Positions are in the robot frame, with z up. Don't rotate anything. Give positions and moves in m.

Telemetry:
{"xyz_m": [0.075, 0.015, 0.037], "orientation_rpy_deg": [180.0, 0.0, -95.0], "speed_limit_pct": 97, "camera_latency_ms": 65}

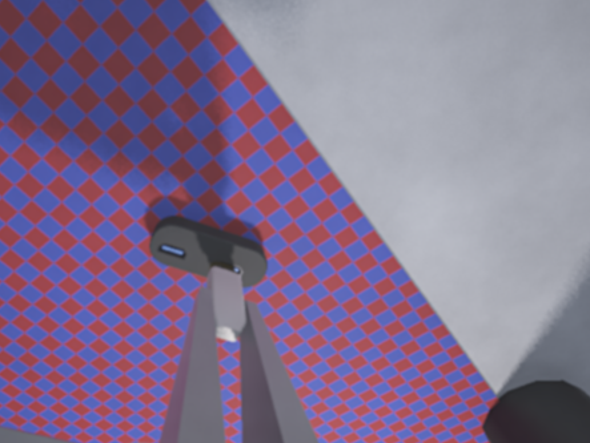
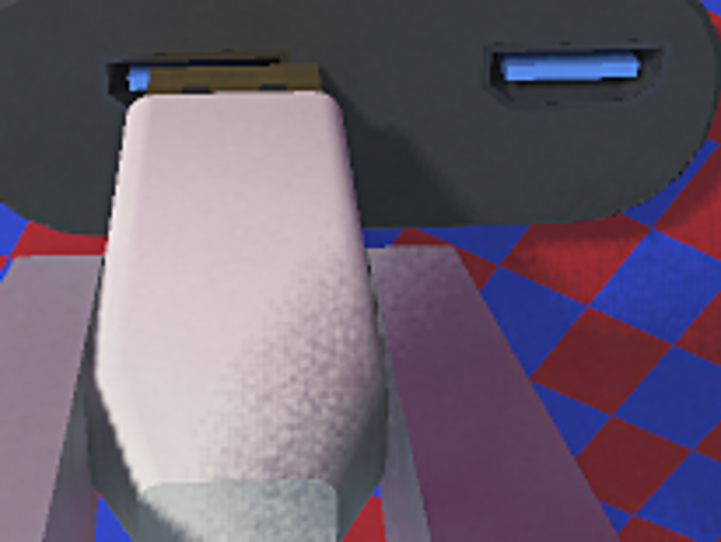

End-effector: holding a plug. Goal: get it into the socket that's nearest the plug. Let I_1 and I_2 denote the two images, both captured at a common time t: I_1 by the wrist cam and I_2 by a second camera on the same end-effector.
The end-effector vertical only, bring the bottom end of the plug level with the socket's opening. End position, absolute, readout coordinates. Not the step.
[0.075, 0.015, 0.037]
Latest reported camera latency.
65 ms
